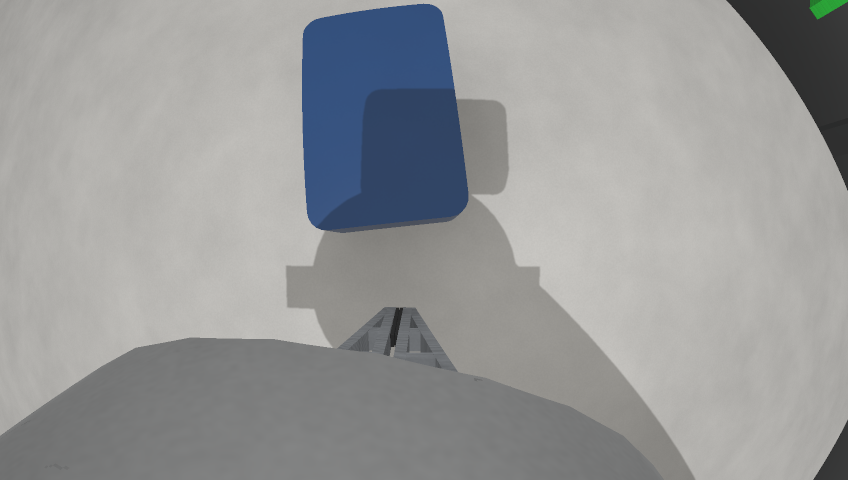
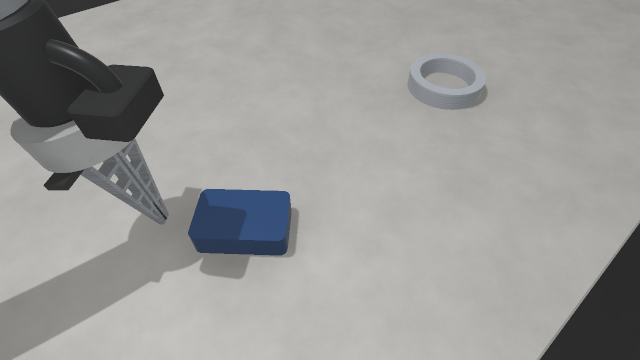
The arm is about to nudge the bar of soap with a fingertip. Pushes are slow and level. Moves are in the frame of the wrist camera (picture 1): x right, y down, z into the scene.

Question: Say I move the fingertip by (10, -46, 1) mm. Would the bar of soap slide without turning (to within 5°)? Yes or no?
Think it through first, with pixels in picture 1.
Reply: The push goes from (399, 312) to (424, 195).
In picture 1, it goes mostly up.
The center of mass is at (381, 115).
The push's line passes right of the center of mass.
Pushing up, right of the center of mass, turns it counterclockwise.
Answer: No

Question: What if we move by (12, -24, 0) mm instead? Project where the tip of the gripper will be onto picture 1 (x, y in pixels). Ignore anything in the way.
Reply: (430, 252)

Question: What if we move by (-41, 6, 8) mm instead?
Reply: (306, 319)

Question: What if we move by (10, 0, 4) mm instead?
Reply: (426, 311)

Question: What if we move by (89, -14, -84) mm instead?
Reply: (765, 305)

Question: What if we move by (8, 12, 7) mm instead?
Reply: (420, 337)
